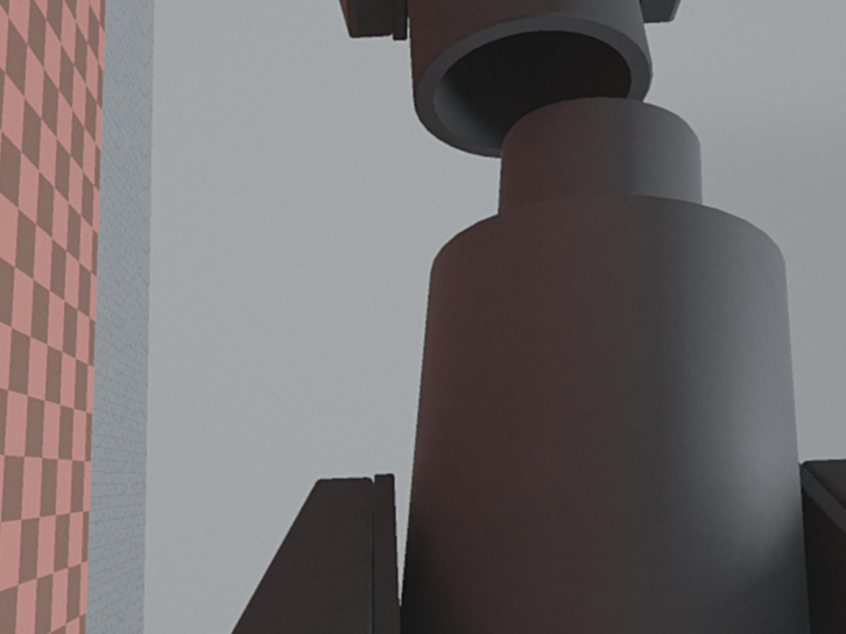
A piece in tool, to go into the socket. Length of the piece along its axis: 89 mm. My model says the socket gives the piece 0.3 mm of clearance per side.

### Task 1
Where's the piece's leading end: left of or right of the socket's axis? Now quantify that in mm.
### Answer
7.4 mm right
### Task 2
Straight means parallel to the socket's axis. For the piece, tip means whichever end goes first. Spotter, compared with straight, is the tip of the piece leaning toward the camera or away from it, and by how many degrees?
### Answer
Toward the camera, 4.4°
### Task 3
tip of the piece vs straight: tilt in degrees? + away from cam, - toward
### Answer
-4.4°
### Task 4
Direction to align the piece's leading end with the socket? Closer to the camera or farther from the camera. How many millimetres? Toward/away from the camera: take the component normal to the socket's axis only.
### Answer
4.0 mm closer
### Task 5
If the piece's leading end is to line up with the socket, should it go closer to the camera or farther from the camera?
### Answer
closer
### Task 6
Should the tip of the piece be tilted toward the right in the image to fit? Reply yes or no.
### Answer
no
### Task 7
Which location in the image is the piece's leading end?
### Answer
(598, 145)
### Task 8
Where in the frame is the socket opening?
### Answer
(531, 95)
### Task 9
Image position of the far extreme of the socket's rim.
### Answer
(542, 147)
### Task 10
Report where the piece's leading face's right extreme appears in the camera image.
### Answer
(695, 142)
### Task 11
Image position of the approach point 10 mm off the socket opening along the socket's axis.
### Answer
(540, 161)
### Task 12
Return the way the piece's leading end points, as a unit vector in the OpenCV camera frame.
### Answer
[0.10, -0.92, 0.39]
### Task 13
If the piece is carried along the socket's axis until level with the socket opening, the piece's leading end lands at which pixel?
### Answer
(591, 103)
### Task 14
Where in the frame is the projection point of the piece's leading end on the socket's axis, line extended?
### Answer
(537, 137)
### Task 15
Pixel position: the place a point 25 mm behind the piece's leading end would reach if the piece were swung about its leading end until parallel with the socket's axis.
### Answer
(630, 327)
